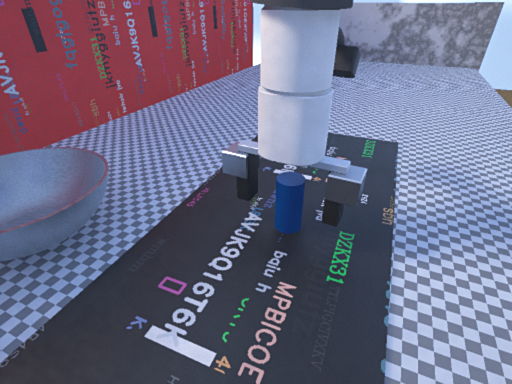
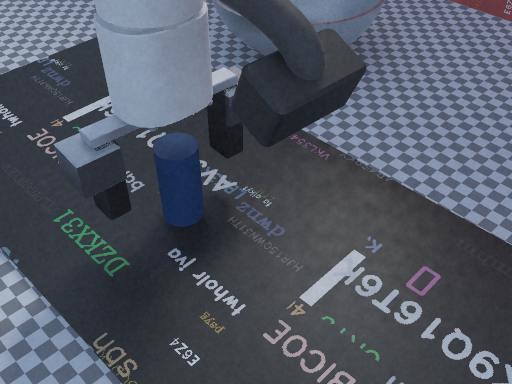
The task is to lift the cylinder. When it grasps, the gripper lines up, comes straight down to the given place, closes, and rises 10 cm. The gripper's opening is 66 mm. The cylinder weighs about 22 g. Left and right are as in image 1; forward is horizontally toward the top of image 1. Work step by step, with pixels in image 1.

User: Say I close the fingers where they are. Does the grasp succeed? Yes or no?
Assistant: Open fingertips: [254, 197] and [323, 217]
Their height above the table: 25 mm
Way in: clear.
The fingers overlap it by 26 mm from their tips.
Width at the pads: 24 mm
Once gripped, the pads press on it head-on.
Weight: about 22 g
Center of mass: [289, 202], 6 mm horizontally from the middle of where it's gripped
The pads can hold that.
Answer: Yes
